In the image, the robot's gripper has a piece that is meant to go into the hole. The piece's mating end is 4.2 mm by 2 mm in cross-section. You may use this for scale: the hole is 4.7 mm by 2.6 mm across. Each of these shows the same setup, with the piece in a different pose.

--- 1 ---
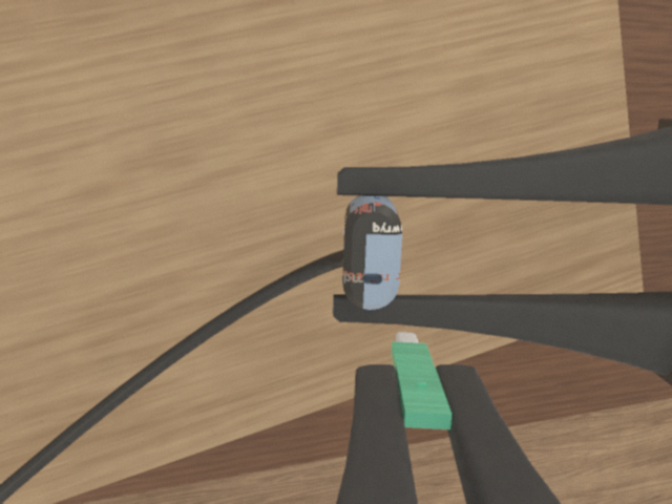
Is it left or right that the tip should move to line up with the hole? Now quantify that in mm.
4.7 mm left
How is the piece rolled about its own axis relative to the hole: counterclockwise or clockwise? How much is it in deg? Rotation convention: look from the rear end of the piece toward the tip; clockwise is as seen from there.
1 deg clockwise

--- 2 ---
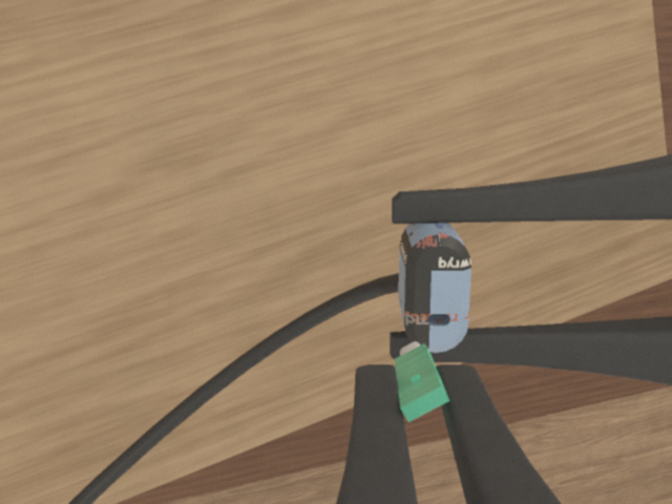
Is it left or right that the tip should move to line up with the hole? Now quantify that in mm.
7.1 mm right
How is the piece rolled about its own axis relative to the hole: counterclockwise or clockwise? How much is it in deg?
29 deg counterclockwise

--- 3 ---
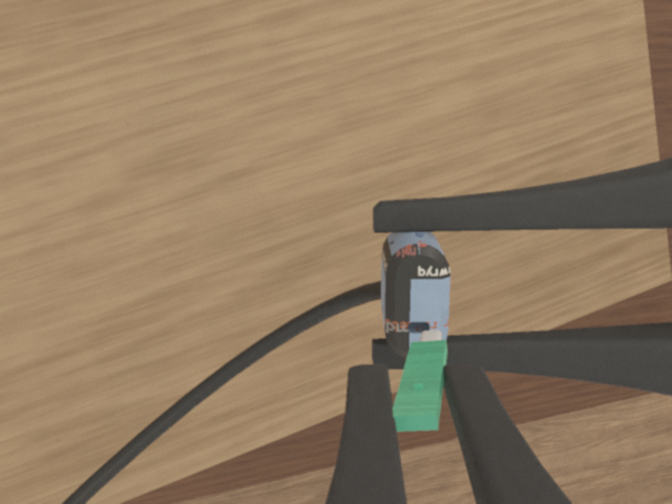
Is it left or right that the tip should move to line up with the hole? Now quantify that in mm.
2.0 mm left
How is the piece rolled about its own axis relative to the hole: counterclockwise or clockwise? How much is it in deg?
8 deg counterclockwise

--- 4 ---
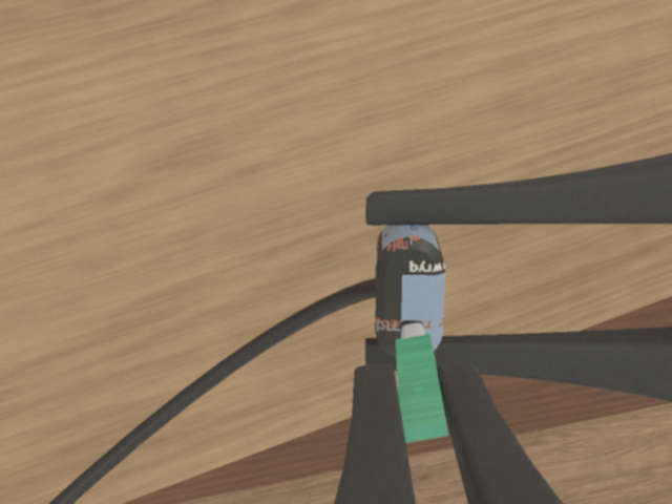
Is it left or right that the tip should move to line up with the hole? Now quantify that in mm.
0.2 mm left
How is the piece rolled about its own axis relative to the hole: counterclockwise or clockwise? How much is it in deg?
12 deg counterclockwise

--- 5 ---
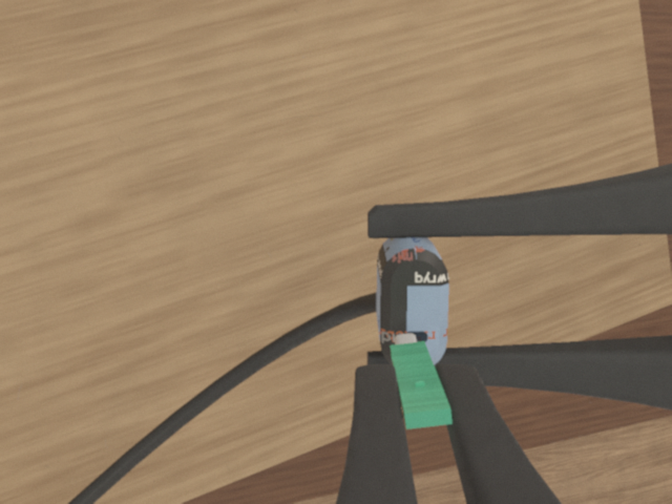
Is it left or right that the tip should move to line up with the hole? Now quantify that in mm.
2.2 mm right
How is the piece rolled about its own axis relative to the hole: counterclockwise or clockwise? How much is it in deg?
7 deg counterclockwise

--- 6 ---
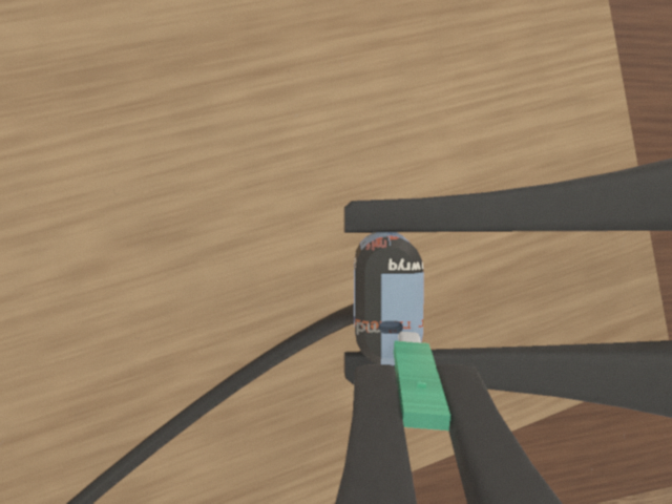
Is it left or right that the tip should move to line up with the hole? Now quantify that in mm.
3.4 mm left
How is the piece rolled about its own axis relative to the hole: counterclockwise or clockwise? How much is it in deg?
4 deg clockwise

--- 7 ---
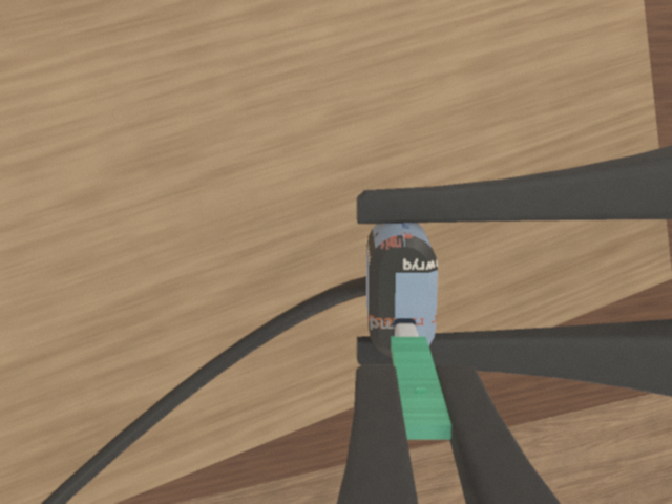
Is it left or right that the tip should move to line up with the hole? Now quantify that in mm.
0.0 mm
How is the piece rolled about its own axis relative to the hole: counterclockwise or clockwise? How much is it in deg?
0 deg

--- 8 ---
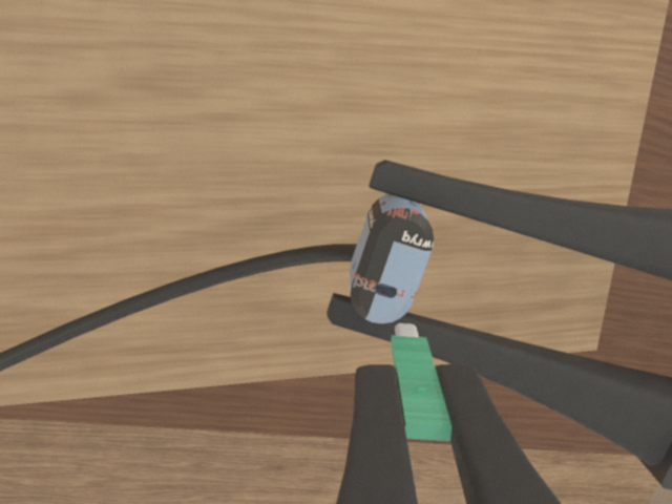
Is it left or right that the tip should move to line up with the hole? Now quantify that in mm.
2.4 mm left
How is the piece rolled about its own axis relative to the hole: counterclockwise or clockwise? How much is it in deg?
14 deg counterclockwise
